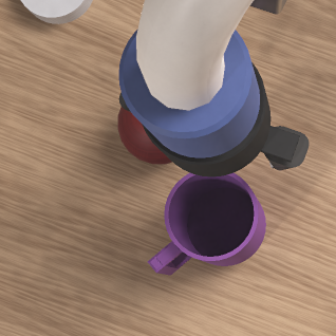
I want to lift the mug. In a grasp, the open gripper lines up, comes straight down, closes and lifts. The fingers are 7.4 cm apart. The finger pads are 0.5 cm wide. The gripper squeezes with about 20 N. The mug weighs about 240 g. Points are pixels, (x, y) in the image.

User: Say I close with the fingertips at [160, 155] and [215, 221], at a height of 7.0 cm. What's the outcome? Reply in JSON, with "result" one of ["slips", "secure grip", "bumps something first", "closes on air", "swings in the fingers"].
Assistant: {"result": "secure grip"}
